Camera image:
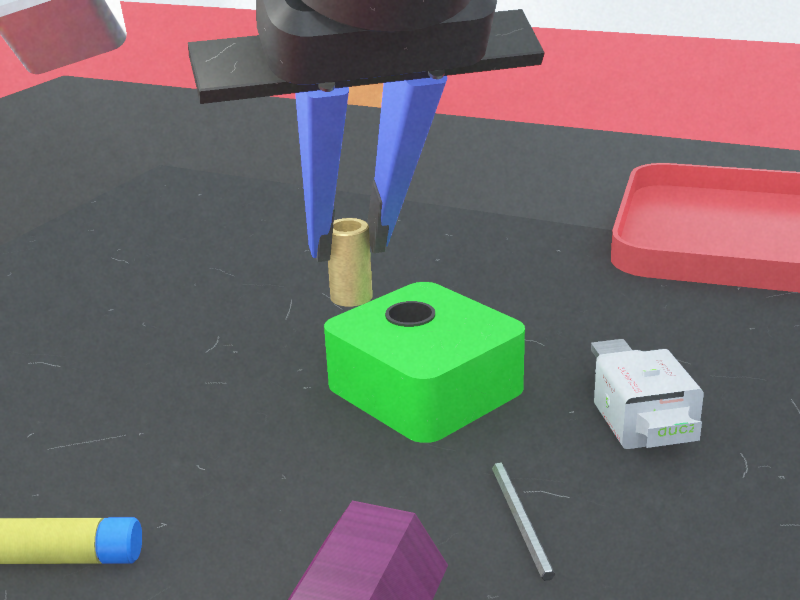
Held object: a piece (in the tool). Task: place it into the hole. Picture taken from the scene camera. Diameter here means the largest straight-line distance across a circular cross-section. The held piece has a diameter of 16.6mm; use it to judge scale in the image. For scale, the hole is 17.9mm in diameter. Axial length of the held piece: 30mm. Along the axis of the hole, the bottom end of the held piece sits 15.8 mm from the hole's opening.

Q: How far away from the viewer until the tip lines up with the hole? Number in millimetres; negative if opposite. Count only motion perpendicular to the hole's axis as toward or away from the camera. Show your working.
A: Tip at (351,296), hole at (410,312)
Gap along the axis ≈ 15.8 mm
Pushed straight in, it lands at (353,331)
Its miss has a component of 16.7 px toward the viewer
Scale that way ≈ 1.16 px/mm
Offset = 16.7 / 1.16 = 14.4 mm
Answer: +14.4

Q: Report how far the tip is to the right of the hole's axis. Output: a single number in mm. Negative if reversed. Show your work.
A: Tip at (351,296), hole at (410,312)
Gap along the axis ≈ 15.8 mm
Pushed straight in, it lands at (353,331)
Its miss has a component of 57.4 px to the left
Scale that way ≈ 2.45 px/mm
Offset = 57.4 / 2.45 = 23.4 mm
Answer: -23.4

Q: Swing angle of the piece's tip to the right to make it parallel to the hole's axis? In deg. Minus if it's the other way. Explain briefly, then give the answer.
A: Tip at (351,296)
30 mm back along its center line: (347,226)
If it were straight, that would be at (347,226)
The difference has a component of 0.0 px to the right
At about 2.63 px/mm, that's 0.0 / 2.63 = 0.0 mm
Its back end leans asin(0.0 / 30) = 0° that way
Answer: 0

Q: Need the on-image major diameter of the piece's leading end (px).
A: 42

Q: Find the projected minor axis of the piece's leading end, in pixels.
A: 19

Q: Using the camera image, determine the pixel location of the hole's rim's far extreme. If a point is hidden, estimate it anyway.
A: (409,302)

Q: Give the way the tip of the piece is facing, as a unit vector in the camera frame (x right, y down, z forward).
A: [0.04, 0.89, 0.45]
